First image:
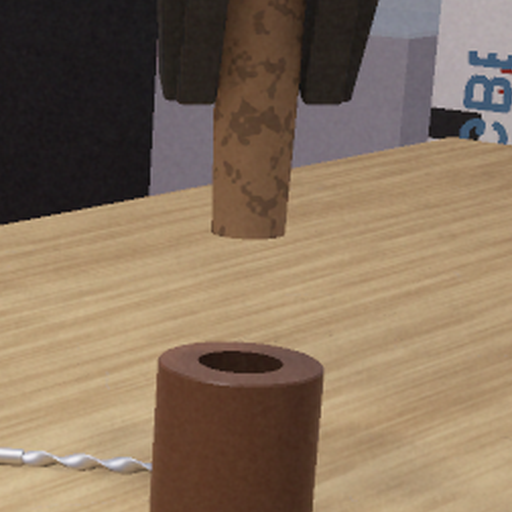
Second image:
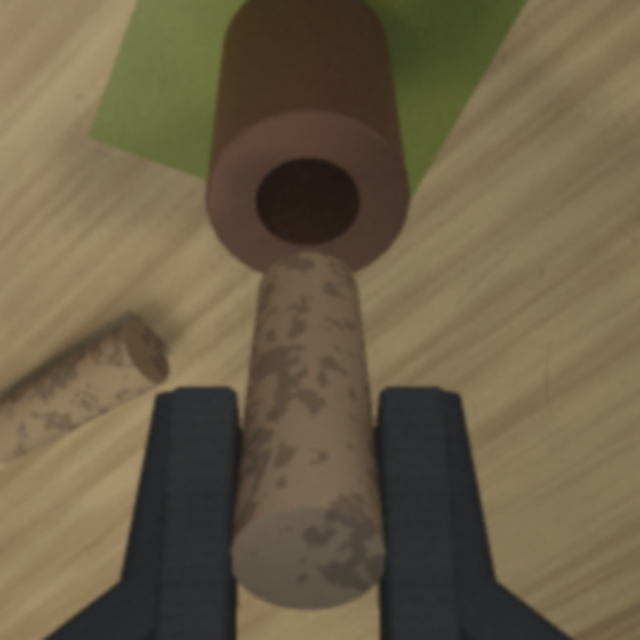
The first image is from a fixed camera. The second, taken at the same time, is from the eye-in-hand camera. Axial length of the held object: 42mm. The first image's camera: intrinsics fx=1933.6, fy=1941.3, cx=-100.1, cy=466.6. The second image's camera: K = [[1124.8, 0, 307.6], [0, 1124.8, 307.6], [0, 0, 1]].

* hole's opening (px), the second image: (307, 202)
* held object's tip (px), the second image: (308, 293)
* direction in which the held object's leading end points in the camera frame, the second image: [0.00, -0.60, 0.80]
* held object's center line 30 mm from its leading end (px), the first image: (258, 50)
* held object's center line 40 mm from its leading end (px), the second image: (308, 546)
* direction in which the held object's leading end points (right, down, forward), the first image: [0.00, 0.96, 0.29]
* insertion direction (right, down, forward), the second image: [-0.01, -0.62, 0.78]
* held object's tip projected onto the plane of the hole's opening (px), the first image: (238, 360)
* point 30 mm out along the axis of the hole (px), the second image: (310, 343)
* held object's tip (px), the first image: (248, 233)
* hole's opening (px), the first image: (240, 362)

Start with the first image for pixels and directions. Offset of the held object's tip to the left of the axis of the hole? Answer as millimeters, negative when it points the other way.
0.3
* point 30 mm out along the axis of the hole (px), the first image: (253, 187)
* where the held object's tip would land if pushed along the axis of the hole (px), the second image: (307, 195)

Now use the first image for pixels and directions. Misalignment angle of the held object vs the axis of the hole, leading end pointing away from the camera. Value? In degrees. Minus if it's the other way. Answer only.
-1.3
